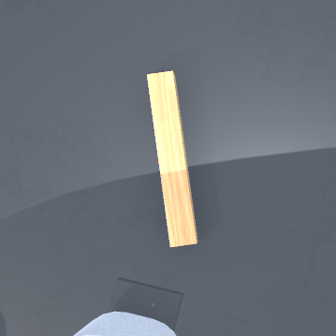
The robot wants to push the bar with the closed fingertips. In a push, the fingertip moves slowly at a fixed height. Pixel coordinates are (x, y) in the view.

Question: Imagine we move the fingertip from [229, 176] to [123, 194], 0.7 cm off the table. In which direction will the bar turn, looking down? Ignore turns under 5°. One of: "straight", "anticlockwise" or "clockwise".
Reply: clockwise
